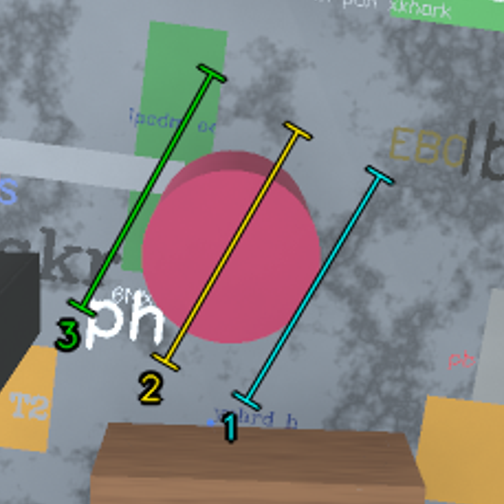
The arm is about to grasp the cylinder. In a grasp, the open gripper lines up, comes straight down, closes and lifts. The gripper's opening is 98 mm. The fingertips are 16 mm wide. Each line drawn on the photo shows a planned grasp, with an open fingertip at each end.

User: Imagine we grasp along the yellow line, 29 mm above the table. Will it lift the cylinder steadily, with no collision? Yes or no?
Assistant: Yes
